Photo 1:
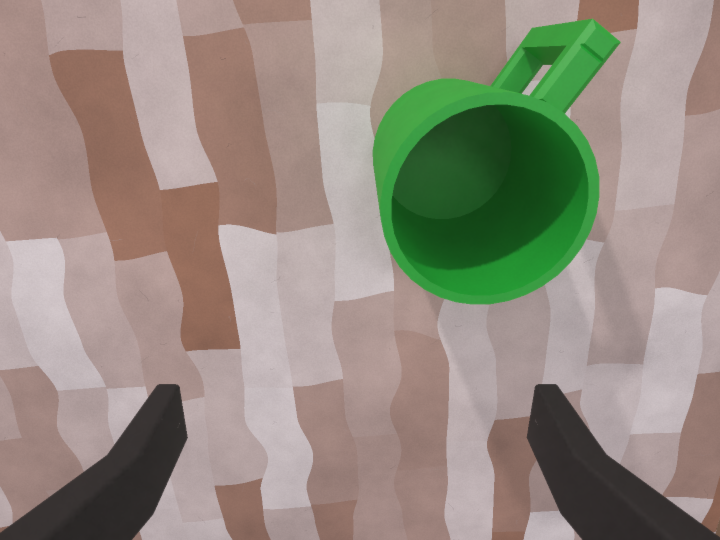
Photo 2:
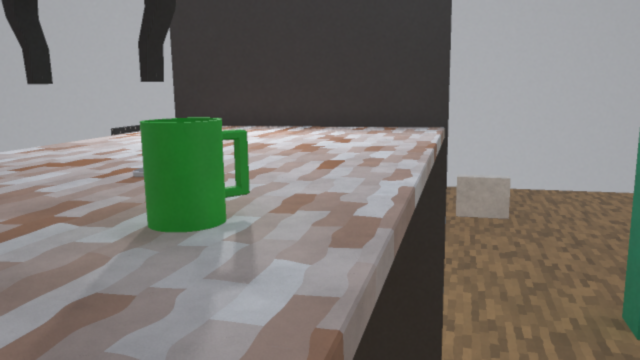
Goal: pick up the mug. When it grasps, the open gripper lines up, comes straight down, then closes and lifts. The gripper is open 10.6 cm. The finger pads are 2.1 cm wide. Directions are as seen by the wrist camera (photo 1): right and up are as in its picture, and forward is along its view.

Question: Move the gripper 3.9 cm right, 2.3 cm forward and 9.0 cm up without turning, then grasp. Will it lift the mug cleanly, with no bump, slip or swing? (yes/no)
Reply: yes
